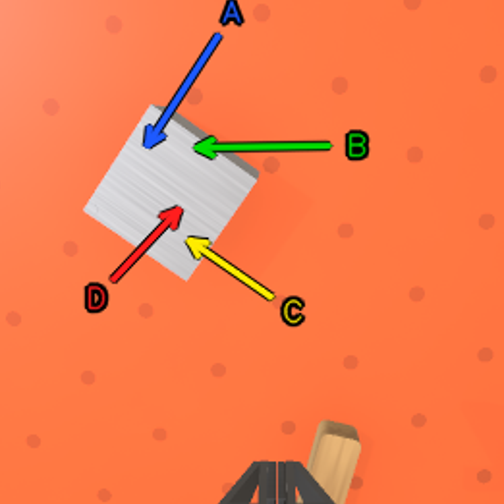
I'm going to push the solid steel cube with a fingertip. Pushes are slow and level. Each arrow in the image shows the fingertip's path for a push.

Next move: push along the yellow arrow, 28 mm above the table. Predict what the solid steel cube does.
It slides, and turns clockwise by about 20° (seen from above).
